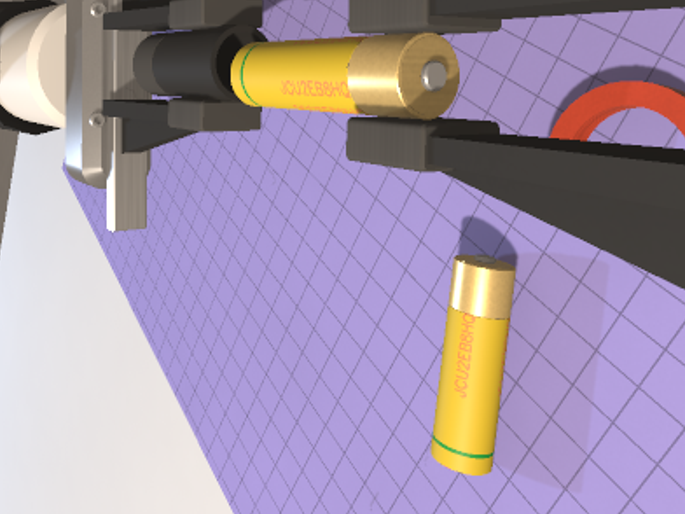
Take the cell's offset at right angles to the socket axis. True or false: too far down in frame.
True
